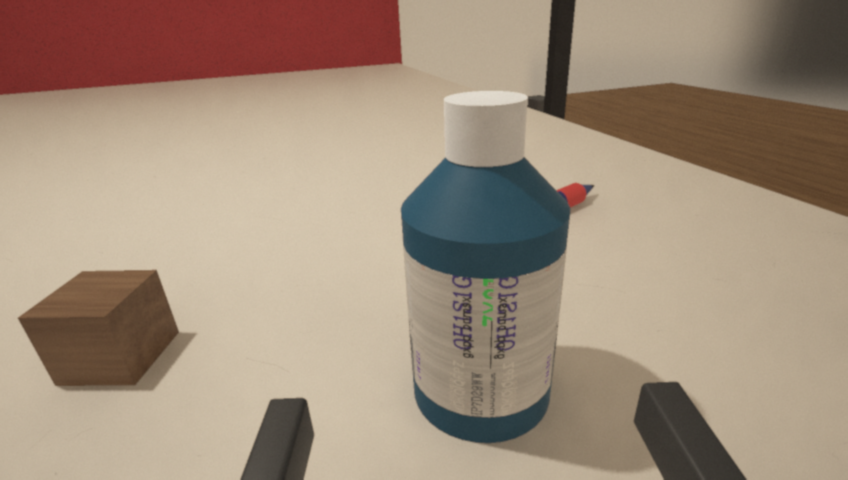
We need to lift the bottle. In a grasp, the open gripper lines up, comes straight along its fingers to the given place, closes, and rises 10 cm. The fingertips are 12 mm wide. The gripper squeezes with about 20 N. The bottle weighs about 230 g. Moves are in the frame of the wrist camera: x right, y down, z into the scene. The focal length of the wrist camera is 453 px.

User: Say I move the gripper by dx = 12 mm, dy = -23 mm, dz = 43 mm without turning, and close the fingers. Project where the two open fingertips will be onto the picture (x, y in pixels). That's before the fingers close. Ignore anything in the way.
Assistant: [373, 307] and [613, 296]

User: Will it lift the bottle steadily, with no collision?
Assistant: No.

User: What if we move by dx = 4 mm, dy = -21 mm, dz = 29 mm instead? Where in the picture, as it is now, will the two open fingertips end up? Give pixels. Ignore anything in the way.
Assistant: [344, 318] and [605, 306]

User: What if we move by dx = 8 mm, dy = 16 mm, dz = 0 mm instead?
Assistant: [342, 478] and [667, 465]
